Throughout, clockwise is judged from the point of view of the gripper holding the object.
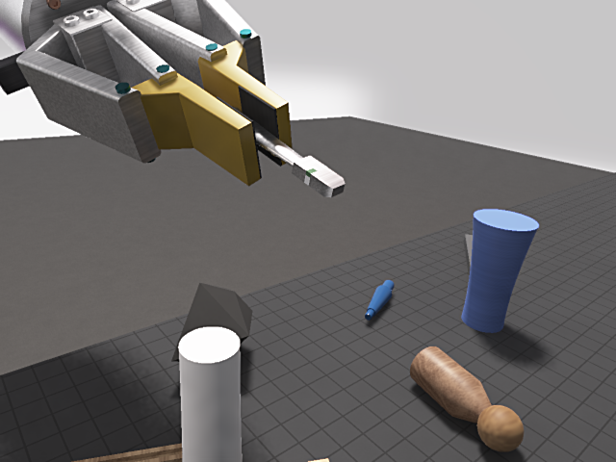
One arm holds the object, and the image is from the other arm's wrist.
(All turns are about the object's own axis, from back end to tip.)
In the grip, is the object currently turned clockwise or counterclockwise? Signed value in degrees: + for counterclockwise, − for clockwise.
15.1
